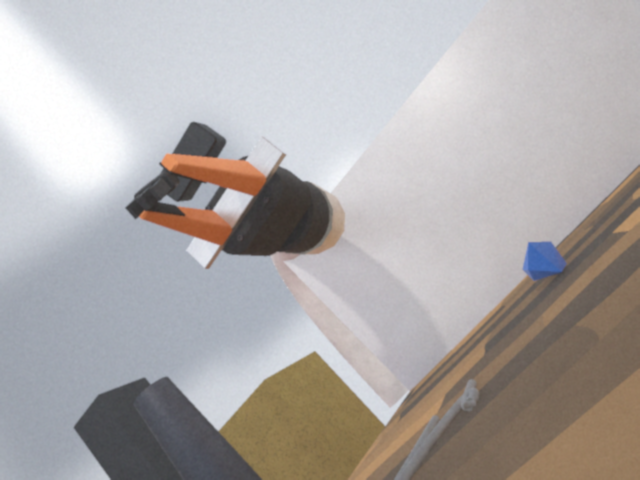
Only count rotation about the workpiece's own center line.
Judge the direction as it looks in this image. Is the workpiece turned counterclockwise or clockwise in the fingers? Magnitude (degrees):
19.2° clockwise
